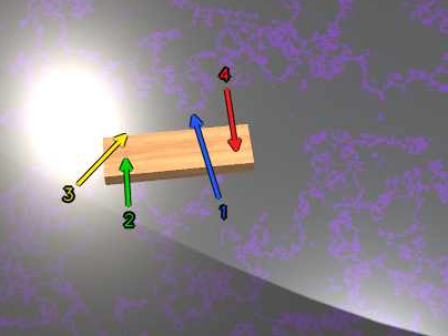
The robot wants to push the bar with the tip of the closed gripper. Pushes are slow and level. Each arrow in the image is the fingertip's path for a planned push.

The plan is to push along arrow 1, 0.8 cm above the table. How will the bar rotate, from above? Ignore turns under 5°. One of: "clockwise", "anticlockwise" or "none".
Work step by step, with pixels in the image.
The push goes from (218, 197) to (193, 116).
In the image, it goes mostly up.
The center of mass is at (177, 154).
The push's line passes right of the center of mass.
Pushing up, right of the center of mass, turns it counterclockwise.
Answer: anticlockwise
